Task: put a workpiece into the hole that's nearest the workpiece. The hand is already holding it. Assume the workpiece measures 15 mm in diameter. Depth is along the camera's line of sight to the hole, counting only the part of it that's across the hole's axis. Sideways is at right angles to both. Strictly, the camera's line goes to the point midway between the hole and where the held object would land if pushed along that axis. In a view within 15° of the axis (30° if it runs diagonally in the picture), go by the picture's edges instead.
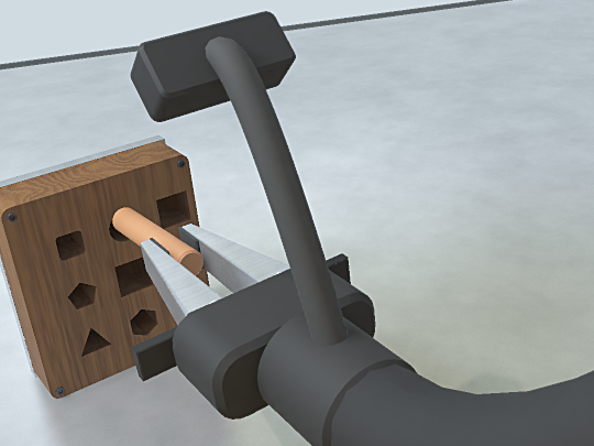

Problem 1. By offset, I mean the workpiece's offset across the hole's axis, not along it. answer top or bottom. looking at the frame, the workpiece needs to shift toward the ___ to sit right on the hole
bottom
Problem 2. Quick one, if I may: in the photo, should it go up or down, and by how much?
Down, 3.7 mm
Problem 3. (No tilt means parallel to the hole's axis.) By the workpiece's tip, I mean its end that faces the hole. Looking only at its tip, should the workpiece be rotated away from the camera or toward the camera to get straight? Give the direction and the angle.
Toward the camera, 4°
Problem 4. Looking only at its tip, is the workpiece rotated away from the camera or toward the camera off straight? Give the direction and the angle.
Away from the camera, 4°
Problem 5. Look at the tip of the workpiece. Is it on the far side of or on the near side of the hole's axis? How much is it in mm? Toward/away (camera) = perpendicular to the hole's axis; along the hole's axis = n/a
Near side, 7.8 mm
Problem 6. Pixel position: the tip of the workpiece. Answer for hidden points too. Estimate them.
x=124, y=219
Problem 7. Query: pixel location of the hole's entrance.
x=124, y=227
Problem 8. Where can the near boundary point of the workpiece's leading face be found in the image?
x=116, y=213
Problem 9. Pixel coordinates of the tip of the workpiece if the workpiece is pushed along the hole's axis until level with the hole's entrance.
x=119, y=215
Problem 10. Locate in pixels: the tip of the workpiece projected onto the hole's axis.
x=128, y=231
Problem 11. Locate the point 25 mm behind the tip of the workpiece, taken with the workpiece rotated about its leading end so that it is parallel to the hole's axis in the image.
x=142, y=233
